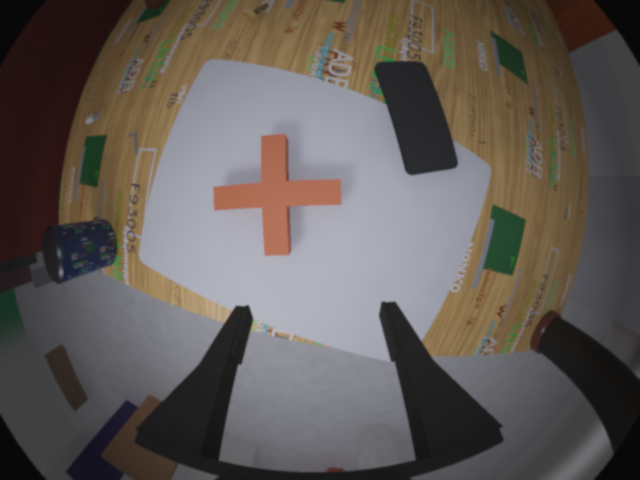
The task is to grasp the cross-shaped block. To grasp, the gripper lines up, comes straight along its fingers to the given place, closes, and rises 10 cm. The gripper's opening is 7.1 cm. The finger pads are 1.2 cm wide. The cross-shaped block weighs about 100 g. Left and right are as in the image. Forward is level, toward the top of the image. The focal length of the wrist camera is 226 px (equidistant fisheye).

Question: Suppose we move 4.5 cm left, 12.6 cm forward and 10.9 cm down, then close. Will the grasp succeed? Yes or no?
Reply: Yes

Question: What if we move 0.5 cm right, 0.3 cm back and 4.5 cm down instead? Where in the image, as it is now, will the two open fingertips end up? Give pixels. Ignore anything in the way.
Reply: (275, 288) and (370, 285)

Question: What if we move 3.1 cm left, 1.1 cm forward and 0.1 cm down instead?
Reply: (201, 289) and (322, 289)

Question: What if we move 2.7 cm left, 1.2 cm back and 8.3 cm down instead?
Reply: (249, 282) and (326, 281)

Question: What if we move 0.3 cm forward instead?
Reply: (251, 306) and (380, 303)
